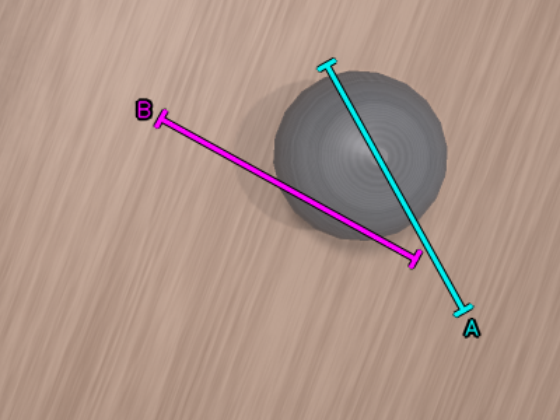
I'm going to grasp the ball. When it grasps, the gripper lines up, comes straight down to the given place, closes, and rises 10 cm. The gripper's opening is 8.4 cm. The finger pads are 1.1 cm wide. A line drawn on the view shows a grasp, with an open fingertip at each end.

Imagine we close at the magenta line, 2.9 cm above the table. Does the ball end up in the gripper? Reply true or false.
false
